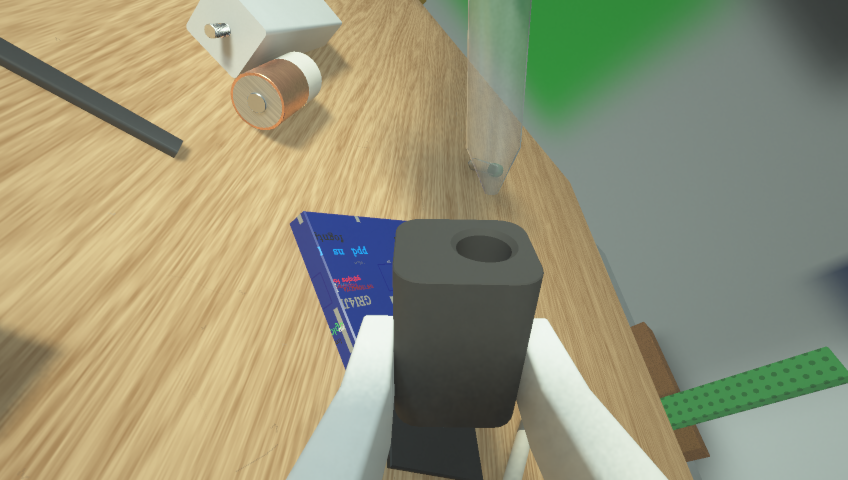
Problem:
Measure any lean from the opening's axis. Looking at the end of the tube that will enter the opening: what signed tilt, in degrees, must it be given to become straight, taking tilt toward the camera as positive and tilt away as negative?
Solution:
-3°

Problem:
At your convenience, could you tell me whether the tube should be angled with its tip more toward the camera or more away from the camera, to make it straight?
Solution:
Away

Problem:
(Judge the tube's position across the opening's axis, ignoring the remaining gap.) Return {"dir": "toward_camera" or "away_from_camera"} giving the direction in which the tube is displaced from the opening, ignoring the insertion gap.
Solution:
{"dir": "away_from_camera"}

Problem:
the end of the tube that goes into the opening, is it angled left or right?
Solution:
right

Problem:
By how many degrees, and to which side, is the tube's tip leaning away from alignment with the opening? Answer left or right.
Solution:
4 degrees, right
